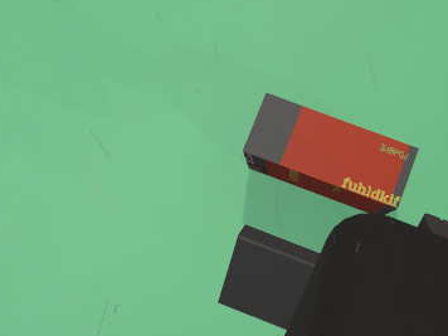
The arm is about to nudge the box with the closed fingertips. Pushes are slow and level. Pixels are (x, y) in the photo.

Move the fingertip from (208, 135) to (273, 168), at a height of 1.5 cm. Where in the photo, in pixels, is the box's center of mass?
(326, 159)

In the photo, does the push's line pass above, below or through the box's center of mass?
Below it

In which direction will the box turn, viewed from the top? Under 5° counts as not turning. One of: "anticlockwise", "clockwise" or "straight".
anticlockwise
